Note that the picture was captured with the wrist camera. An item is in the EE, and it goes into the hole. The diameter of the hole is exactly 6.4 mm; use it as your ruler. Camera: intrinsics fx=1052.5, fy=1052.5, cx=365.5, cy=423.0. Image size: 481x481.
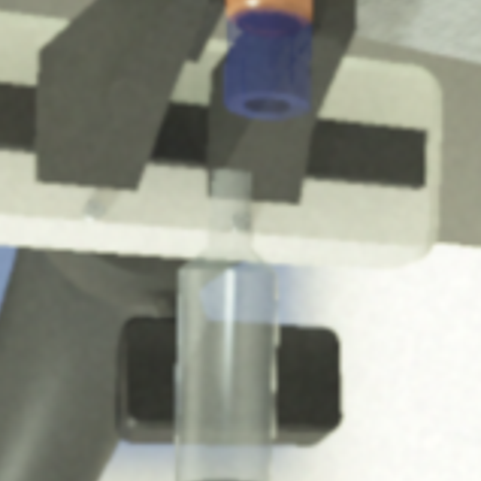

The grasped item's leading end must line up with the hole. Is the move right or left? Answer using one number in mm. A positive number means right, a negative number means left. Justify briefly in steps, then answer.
Tip at (232, 172), hole at (267, 106)
Gap along the axis ≈ 9.2 mm
Pushed straight in, it lands at (233, 101)
Its miss has a component of 34.6 px left
Scale that way ≈ 7.7 px/mm
Offset = 34.6 / 7.7 = 4.5 mm
=> 4.5

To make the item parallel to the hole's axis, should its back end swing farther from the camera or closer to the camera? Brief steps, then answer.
If it were straight, the item would be seen about 76° from end-on
It's seen about 84° from end-on
Its back end leans 84 - 76 = 8° farther from the camera, so its tip points closer to the camera
=> Closer

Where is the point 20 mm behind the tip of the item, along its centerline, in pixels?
(227, 326)

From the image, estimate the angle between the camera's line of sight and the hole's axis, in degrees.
72

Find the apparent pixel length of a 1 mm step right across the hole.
7.6

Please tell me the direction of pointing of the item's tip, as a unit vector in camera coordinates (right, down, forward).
[0.04, -0.99, -0.12]

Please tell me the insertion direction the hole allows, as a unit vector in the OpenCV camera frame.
[0.02, -1.00, 0.02]

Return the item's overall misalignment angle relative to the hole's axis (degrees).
8
